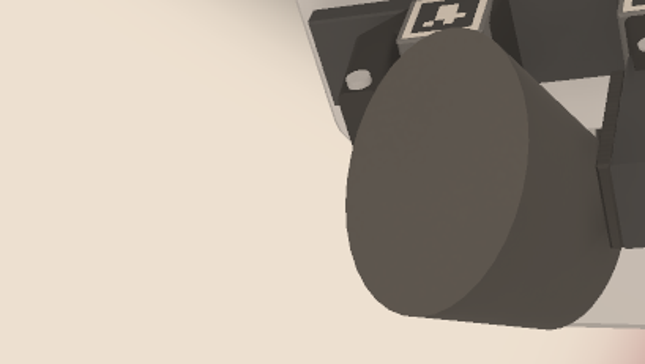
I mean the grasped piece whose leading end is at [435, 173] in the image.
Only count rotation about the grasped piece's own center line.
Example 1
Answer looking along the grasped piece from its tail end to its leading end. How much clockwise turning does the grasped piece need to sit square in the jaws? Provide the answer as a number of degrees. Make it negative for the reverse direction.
17
